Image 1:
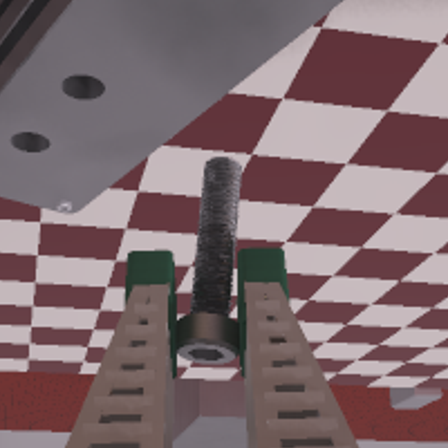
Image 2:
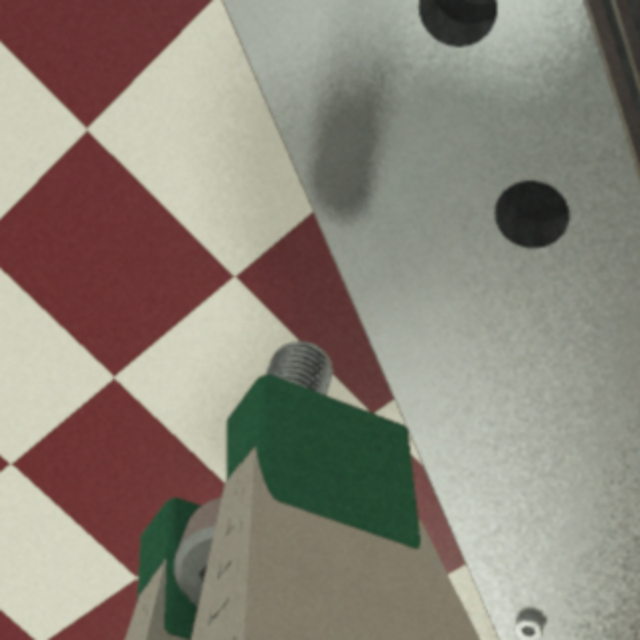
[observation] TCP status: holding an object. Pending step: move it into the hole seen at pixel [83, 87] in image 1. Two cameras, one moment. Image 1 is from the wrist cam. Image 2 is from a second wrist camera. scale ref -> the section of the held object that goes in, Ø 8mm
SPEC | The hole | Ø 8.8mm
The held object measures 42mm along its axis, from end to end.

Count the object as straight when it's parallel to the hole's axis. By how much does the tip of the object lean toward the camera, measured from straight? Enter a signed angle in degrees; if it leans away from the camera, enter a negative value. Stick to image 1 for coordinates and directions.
-4°

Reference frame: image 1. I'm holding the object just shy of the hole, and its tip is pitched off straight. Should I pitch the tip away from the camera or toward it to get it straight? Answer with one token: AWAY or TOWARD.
TOWARD

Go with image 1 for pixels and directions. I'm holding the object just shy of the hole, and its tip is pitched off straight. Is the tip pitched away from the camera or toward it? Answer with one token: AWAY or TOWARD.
AWAY

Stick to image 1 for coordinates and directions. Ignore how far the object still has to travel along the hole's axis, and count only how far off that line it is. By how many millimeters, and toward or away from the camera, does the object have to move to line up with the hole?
10 mm toward the camera.

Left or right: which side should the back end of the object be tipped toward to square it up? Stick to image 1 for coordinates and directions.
Right

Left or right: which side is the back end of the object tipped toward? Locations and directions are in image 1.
Left

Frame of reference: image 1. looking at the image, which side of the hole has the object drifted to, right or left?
right
